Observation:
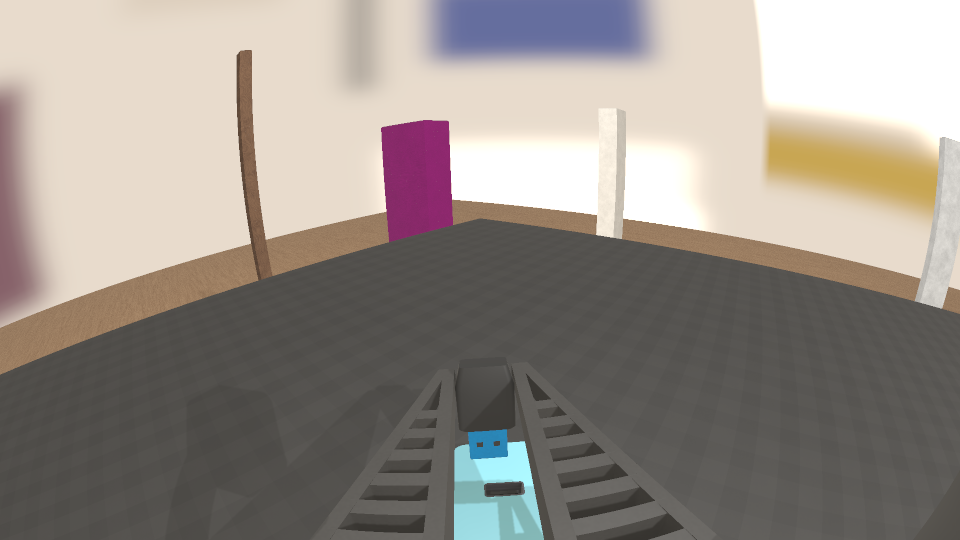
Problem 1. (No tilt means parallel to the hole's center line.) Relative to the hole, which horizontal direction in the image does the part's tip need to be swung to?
Left
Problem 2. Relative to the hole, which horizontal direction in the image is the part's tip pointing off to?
Right
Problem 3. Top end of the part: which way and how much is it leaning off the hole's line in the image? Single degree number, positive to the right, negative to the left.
-2°
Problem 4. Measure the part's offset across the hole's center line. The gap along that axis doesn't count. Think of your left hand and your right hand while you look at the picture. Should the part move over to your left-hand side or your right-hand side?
It should move over to the right-hand side.
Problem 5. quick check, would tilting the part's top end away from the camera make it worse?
yes
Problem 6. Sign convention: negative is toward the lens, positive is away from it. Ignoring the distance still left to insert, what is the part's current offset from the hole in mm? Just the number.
2.9
